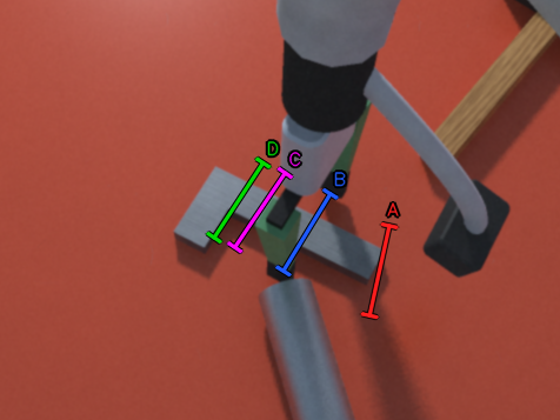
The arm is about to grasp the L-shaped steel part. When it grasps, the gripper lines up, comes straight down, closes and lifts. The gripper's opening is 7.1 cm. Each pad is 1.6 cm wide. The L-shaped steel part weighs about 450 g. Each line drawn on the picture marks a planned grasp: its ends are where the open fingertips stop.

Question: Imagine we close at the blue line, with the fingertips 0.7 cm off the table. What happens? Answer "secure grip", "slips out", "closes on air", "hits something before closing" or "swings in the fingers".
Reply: secure grip
